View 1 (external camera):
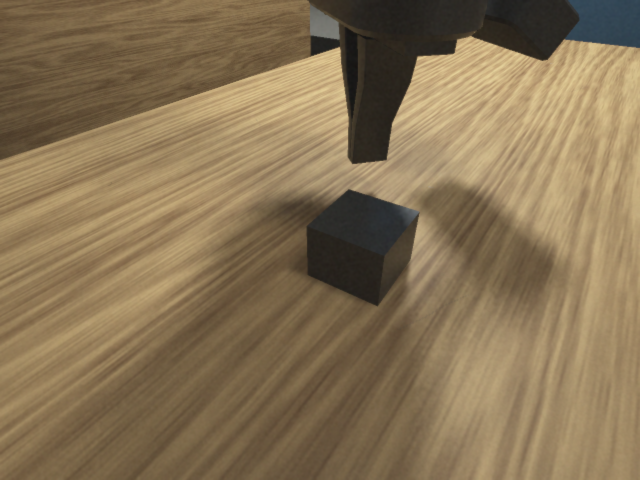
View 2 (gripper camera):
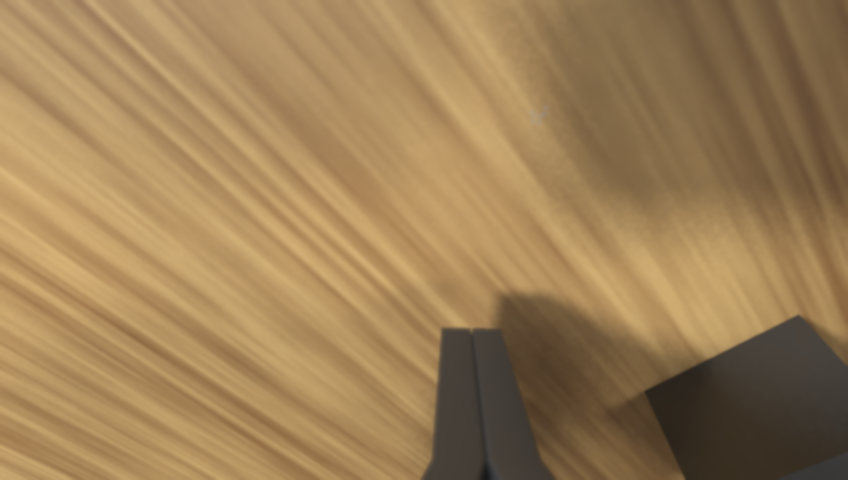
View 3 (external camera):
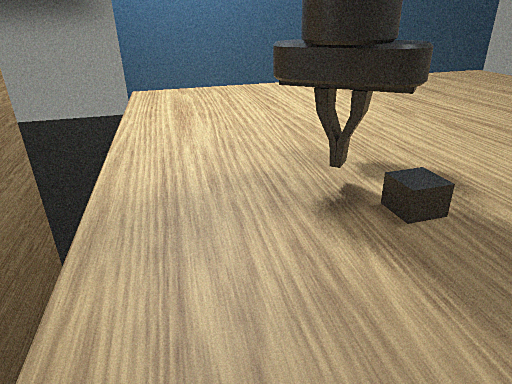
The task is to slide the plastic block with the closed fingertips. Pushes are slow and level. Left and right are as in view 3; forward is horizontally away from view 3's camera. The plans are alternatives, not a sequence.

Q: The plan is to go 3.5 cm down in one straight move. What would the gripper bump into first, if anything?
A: The table

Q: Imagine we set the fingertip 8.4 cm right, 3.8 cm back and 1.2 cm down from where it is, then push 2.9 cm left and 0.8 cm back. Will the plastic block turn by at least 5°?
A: Yes

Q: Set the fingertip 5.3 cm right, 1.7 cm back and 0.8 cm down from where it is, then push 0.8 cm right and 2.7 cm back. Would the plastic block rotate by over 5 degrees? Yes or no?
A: Yes

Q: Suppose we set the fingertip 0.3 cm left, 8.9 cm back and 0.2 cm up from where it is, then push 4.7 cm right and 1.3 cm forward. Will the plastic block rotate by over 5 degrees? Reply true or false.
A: true

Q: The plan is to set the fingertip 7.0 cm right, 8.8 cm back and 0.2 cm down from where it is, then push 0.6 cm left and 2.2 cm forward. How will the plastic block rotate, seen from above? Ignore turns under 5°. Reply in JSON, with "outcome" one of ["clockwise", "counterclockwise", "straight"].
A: {"outcome": "counterclockwise"}

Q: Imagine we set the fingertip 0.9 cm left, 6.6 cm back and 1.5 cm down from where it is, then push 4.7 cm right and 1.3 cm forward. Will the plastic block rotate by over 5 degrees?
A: Yes.

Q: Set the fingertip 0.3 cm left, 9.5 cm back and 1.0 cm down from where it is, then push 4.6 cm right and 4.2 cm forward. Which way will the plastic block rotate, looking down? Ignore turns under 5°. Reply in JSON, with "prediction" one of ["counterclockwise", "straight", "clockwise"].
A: {"prediction": "clockwise"}

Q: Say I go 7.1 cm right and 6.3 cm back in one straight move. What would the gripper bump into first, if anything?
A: The plastic block

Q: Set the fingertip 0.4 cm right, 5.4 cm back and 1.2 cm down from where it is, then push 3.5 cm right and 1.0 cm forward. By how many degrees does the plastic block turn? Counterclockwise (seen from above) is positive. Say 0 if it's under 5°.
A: -40

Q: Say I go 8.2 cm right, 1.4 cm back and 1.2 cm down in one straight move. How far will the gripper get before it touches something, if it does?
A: All the way
